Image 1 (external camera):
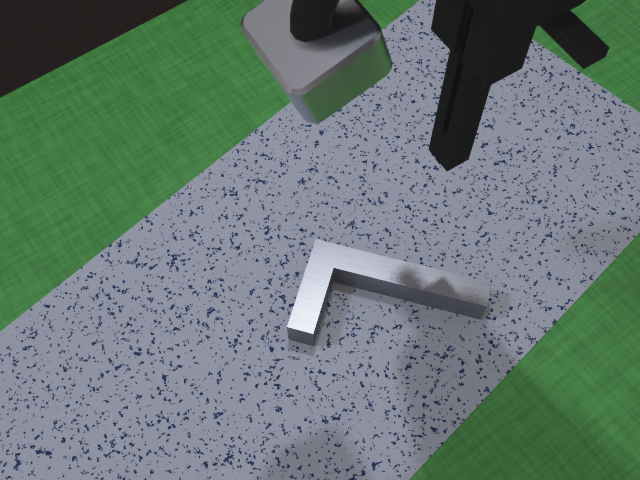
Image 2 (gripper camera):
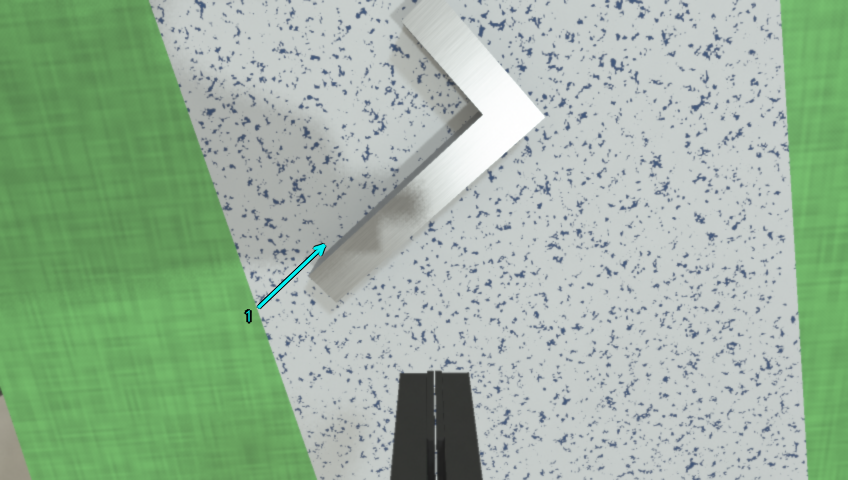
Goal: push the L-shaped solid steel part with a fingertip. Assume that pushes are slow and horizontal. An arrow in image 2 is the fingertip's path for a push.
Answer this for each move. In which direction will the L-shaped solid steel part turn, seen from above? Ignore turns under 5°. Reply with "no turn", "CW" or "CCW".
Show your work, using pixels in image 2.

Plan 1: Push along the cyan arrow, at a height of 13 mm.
Center of mass: [431, 155]
Path: [259, 306] to [323, 245]
Looking along the push, its line passes 4 mm left of the center of mass.
That leaves almost no lever to turn it.
Answer: no turn
